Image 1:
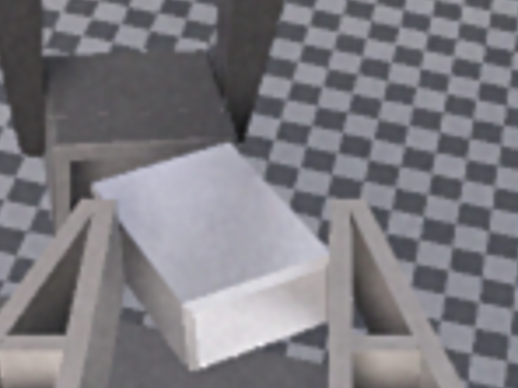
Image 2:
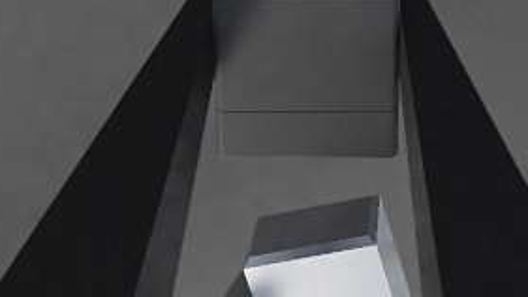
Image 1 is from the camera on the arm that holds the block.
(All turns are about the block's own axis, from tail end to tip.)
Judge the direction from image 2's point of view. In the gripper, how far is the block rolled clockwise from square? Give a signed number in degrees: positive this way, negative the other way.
0
